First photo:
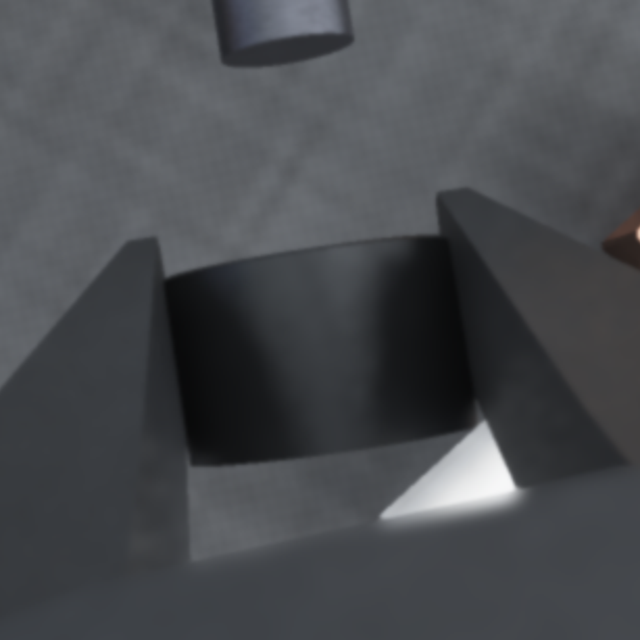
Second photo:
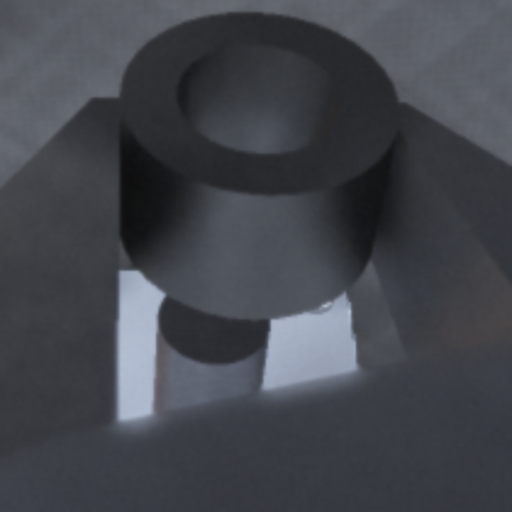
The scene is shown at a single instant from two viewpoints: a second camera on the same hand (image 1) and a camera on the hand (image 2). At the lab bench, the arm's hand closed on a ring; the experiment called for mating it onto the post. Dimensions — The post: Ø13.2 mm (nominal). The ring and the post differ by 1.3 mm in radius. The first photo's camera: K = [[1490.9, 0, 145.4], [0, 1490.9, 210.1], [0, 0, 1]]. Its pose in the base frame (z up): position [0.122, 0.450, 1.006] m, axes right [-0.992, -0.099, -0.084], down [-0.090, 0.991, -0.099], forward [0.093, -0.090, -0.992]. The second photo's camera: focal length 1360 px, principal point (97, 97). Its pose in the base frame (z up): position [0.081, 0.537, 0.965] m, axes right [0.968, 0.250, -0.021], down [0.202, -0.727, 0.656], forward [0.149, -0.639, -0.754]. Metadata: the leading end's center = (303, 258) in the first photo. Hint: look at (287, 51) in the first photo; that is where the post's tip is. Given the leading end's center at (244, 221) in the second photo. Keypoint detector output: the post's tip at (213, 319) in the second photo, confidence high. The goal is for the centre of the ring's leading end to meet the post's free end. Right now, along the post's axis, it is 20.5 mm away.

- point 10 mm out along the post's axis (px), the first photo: (304, 151)
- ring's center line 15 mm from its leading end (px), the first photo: (329, 419)
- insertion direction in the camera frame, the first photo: [-0.15, -0.98, 0.11]
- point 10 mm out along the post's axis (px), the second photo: (219, 261)
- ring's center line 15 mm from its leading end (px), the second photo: (257, 114)
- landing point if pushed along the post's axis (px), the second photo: (231, 346)
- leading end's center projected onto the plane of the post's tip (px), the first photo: (269, 45)

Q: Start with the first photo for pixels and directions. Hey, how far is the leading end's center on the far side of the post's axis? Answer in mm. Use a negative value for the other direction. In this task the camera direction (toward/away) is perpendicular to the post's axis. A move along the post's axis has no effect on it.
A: -4.0

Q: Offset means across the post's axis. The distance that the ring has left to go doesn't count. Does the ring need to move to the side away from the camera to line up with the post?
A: Yes

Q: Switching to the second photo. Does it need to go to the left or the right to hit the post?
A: left

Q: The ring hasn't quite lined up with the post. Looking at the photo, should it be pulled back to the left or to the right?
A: It should be pulled back to the left.
